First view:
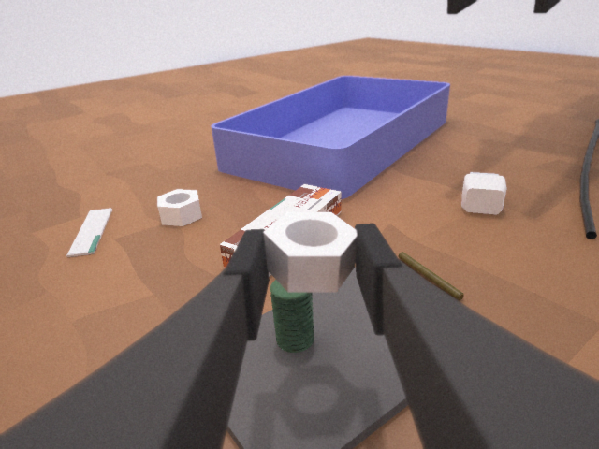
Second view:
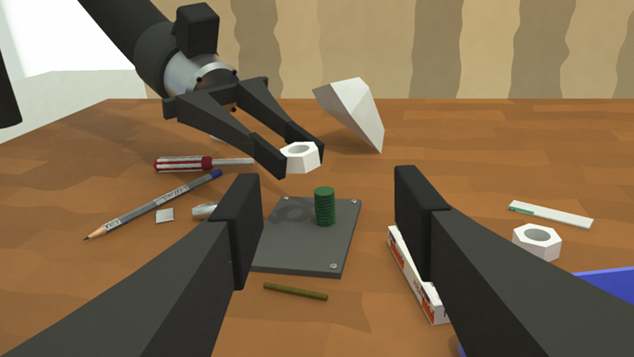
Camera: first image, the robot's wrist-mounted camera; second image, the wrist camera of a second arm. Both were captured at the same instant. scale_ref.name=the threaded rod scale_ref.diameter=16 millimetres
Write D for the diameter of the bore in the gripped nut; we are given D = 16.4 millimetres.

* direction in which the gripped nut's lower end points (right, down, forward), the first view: [-0.03, 0.85, 0.53]
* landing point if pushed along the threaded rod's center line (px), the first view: (312, 310)
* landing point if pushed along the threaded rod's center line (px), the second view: (303, 187)
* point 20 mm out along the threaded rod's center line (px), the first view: (287, 239)
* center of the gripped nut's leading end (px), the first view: (309, 267)
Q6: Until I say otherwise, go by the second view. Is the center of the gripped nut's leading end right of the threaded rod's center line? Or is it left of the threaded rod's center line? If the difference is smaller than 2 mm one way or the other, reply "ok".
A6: left
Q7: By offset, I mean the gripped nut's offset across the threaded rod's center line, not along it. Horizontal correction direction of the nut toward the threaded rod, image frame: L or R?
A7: R
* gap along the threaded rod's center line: 18.0 mm
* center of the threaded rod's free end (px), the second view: (324, 190)
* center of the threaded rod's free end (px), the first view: (290, 285)
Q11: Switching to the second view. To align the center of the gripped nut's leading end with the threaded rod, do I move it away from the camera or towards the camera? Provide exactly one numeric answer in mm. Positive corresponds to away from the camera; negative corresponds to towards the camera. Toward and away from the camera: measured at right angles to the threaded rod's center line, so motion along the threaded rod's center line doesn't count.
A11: -7.0
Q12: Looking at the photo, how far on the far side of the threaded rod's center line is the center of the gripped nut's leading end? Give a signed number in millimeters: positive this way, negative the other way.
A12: 7.0
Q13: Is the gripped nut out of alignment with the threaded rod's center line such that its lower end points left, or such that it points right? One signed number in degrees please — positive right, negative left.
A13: 5
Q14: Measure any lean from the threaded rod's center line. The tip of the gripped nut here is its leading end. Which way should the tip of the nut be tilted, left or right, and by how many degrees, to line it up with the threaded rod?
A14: Left, 5 degrees
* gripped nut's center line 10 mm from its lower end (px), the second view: (299, 153)
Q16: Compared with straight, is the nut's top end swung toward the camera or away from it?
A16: The top end is swung toward the camera.
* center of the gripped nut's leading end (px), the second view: (301, 165)
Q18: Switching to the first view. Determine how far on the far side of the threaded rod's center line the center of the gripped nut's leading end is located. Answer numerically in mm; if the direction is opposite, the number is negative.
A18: -15.3
